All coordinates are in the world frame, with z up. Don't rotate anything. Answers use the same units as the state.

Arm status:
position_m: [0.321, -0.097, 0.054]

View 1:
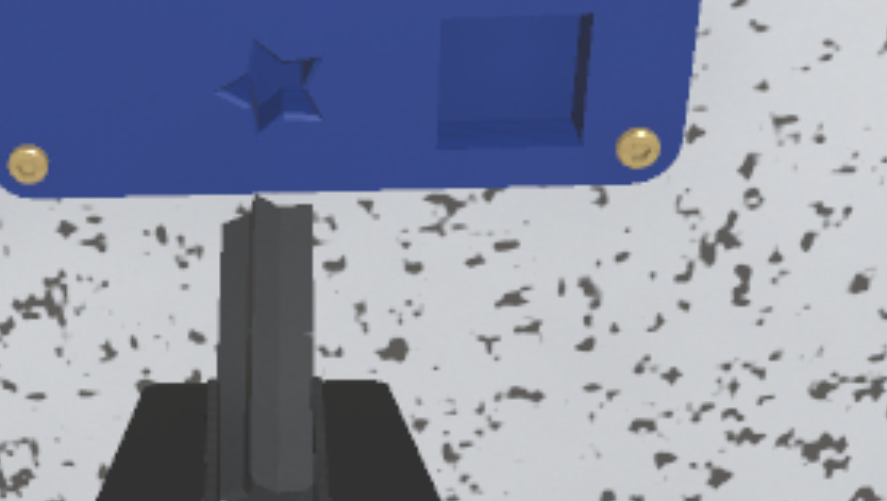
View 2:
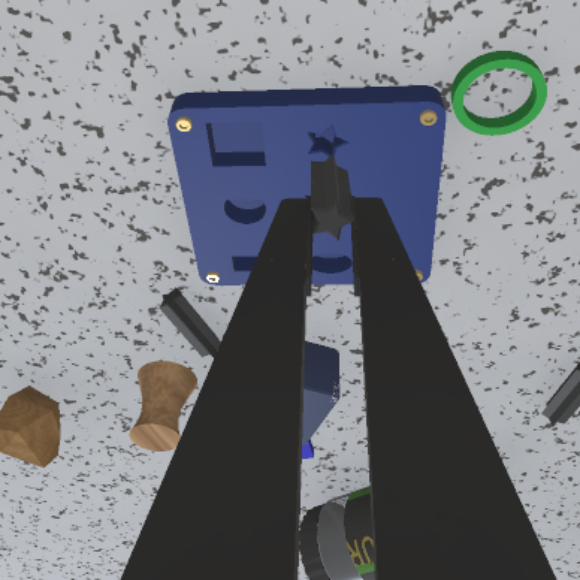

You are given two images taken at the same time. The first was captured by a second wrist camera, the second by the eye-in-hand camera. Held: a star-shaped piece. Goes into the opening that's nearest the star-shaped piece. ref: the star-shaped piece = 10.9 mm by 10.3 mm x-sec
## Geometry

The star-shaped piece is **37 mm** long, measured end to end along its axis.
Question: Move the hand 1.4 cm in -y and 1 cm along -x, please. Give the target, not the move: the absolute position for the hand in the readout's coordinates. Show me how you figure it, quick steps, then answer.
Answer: Now at [0.321, -0.097, 0.054]
Move by [-0.010, -0.014, 0.000]
x: 0.321 - 0.010 = 0.311
y: -0.097 - 0.014 = -0.111
z: 0.054 + 0.000 = 0.054
Answer: [0.311, -0.111, 0.054]
